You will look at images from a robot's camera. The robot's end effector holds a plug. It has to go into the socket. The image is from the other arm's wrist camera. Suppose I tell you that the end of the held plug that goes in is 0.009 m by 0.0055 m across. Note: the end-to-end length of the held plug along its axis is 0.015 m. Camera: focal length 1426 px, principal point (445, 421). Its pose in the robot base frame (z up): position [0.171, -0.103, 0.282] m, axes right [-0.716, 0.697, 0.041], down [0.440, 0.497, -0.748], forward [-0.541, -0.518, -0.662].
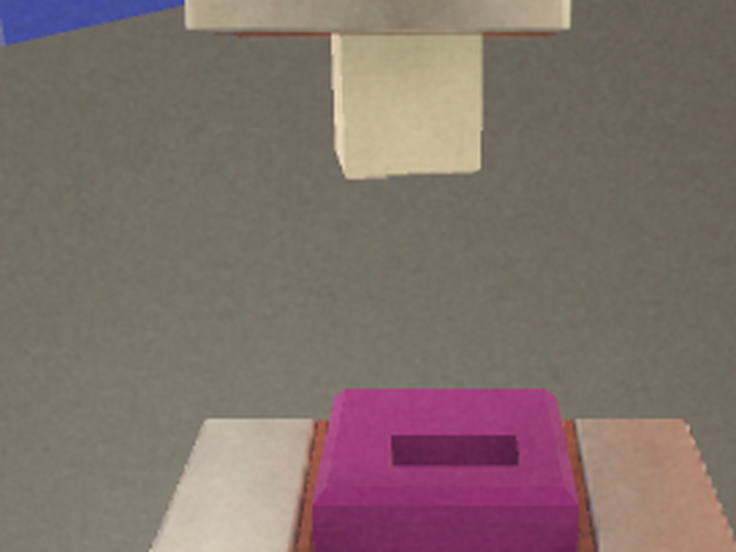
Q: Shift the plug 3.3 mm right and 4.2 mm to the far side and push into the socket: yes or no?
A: No. Tilt the plug's back end 9 degrees to the far side, pivoting on its tip. Roll it 10 degrees clockwise, as seen from its back end. Then make that move, and push it straight in.
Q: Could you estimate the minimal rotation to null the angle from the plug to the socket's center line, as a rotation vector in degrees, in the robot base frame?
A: [6, -6, 0]
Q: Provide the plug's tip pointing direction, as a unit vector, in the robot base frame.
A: [0.11, 0.17, -0.98]
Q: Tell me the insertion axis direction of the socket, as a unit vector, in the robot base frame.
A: [0.21, 0.28, -0.94]
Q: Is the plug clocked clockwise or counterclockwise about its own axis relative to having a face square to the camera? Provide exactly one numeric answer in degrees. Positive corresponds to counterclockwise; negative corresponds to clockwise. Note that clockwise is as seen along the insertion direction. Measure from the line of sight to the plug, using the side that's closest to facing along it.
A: 9
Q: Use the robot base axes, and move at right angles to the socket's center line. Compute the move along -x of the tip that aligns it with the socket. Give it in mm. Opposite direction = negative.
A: 5.1
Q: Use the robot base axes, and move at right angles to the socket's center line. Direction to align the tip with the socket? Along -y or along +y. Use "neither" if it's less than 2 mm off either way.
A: neither
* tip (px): (407, 163)
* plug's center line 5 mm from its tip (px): (406, 90)
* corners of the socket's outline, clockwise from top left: (391, 434), (515, 434), (519, 465), (388, 465)
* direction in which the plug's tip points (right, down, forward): [0.00, 0.87, 0.50]
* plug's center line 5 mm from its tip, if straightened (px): (406, 87)
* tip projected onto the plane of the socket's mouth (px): (410, 472)
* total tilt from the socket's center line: 9 degrees
